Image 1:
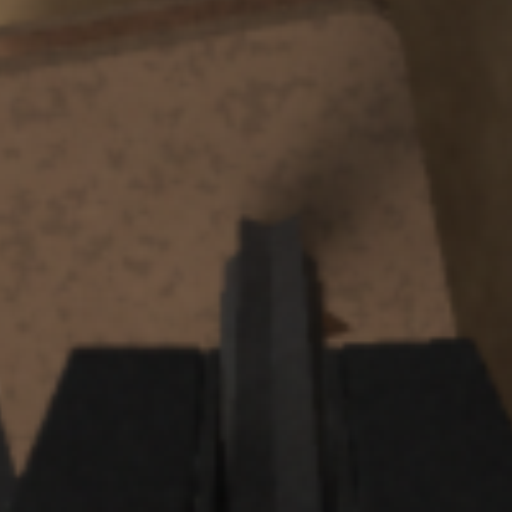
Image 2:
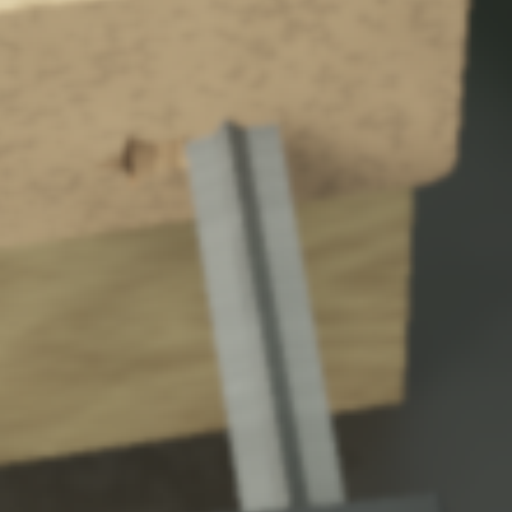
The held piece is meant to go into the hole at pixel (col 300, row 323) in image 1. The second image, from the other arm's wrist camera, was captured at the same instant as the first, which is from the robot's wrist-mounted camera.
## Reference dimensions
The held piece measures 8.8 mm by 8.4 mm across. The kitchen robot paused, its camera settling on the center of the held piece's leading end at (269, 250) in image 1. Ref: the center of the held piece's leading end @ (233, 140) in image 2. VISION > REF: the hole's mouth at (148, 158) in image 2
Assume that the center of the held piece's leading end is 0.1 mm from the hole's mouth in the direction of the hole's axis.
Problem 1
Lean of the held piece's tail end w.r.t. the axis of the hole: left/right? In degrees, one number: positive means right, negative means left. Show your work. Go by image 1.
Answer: Tip at (269, 250)
30 mm back along its center line: (273, 393)
If it were straight, that would be at (273, 393)
The difference has a component of 0.0 px left
At about 13.31 px/mm, that's 0.0 / 13.31 = 0.0 mm
Its tail end leans asin(0.0 / 30) = 0° that way
Answer: 0
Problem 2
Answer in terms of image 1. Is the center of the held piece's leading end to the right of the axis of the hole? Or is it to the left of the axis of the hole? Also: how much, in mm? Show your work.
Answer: Tip at (269, 250), hole at (300, 323)
Gap along the axis ≈ 0.1 mm
Pushed straight in, it lands at (269, 250)
Its miss has a component of 27.1 px left
Scale that way ≈ 10.7 px/mm
Offset = 27.1 / 10.7 = 2.5 mm
Answer: 2.5 mm left
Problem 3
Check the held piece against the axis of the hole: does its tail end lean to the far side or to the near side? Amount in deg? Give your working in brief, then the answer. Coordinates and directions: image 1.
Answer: Tip at (269, 250)
30 mm back along its center line: (273, 393)
If it were straight, that would be at (273, 393)
The difference has a component of 0.0 px to the far side
At about 11.46 px/mm, that's 0.0 / 11.46 = 0.0 mm
Its tail end leans asin(0.0 / 30) = 0° that way
Answer: 0°
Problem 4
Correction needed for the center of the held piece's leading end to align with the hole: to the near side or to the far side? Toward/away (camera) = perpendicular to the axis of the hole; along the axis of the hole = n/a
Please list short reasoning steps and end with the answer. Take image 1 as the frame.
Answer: Image 1: tip at (269, 250), hole at (300, 323)
Image 2: tip at (233, 140), hole at (148, 158)
Let g be the gap along the axis, d the offset away from image 1's camera, and s the offset to the right in image 1
s ≈ -2.5 mm
In image 1 it looks -7.1 mm out along the axis: 0.41 g + 0.91 d + 0.02 s = -7.1
In image 2 it looks -0.5 mm out along the axis: 0.89 g - 0.07 d + 0.45 s = -0.5
Solving: g = 0.1 mm, d = -7.8 mm
Answer: Far side
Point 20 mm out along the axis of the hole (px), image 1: (306, 419)
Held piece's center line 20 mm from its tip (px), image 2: (266, 335)
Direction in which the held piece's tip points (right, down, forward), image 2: [-0.16, -0.88, 0.44]
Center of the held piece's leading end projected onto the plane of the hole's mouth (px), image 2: (233, 138)
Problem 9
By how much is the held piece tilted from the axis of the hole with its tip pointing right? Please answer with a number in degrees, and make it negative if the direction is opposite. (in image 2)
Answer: 0
